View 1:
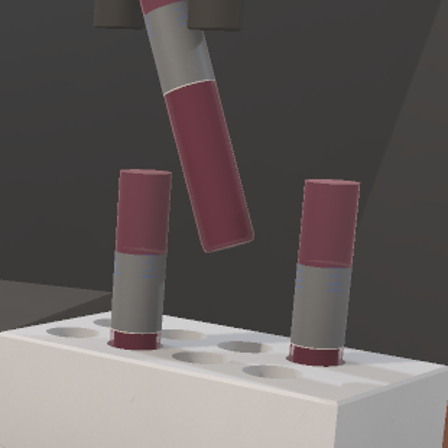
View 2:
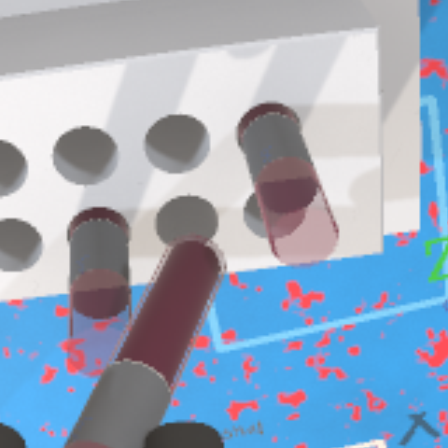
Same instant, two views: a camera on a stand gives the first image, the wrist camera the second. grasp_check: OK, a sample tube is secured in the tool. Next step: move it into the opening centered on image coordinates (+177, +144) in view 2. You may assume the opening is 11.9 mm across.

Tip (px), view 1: [229, 246]
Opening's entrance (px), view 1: [245, 347]
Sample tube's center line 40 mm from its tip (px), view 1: [180, 53]
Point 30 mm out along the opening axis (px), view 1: [257, 204]
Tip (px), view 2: [197, 258]
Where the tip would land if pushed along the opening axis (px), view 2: [186, 192]
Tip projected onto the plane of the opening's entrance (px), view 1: [221, 353]
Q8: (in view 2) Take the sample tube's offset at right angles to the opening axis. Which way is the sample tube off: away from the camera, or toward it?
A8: away
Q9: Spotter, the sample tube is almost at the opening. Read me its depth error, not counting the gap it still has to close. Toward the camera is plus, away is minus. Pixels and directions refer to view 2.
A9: -10 mm
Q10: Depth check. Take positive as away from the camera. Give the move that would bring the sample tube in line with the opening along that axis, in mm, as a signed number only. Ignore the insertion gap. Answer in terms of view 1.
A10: +9
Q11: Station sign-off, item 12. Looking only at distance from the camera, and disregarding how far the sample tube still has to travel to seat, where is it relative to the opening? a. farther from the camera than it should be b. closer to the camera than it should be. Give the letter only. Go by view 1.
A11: b
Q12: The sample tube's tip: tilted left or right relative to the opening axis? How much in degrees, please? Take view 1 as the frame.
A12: Right, 18.5 degrees
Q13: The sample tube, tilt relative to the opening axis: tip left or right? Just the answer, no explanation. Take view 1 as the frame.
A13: Right
